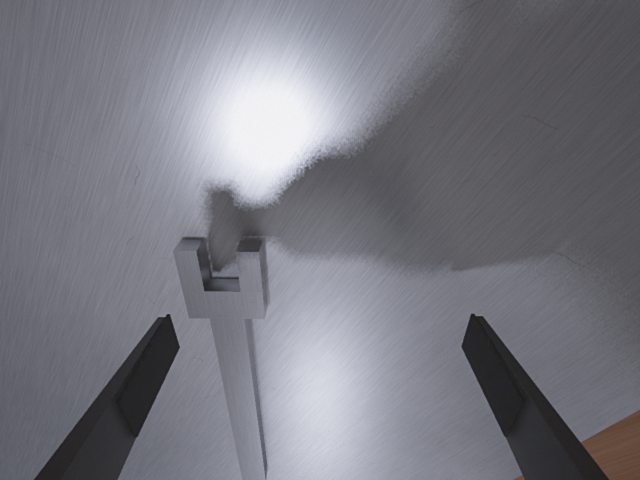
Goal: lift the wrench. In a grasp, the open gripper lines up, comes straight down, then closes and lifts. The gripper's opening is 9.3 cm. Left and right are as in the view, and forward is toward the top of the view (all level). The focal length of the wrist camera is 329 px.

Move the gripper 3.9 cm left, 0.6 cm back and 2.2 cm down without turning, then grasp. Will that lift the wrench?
No
